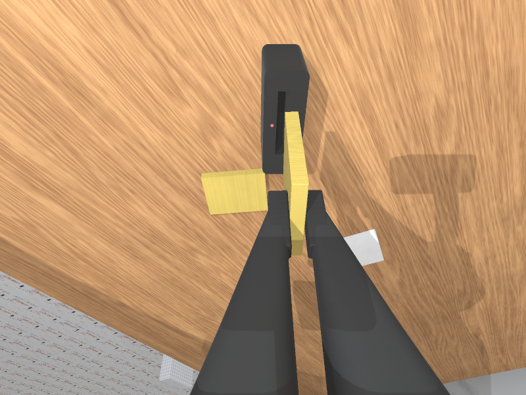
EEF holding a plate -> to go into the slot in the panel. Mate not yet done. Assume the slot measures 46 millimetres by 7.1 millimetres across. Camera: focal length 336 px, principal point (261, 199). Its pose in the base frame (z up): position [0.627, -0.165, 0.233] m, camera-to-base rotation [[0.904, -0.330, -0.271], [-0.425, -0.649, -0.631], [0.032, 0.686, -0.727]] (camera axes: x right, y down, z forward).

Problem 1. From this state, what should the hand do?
Swing the plate's tail end 2.2° to the right, pivoting on its leading end. Twist it 2.3° clockwise, as seen from its tail end. Move the plate 3 mm to the left and 6 mm away from the viewer. Then push it straight in.

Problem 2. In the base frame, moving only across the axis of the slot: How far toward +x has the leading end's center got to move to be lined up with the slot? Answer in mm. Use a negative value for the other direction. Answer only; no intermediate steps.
-4

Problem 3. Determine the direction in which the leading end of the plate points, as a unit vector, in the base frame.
[0.04, -0.01, -1.00]

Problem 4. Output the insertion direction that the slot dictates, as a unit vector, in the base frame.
[0.00, 0.00, -1.00]

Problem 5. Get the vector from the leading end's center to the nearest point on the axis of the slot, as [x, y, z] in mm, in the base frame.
[-4.2, -5.5, 0.0]

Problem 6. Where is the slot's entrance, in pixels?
(281, 125)

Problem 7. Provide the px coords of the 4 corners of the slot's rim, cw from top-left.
(278, 91), (290, 91), (285, 154), (274, 154)

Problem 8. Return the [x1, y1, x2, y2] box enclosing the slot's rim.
[274, 91, 290, 154]

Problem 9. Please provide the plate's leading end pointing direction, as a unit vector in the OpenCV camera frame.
[0.00, -0.69, 0.72]

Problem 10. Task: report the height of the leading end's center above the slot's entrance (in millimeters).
36 mm

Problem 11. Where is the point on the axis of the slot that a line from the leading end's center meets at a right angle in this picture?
(286, 158)

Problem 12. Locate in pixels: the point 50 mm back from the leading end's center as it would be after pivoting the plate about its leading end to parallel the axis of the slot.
(300, 213)

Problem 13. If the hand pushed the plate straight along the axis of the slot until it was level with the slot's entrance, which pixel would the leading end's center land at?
(284, 115)
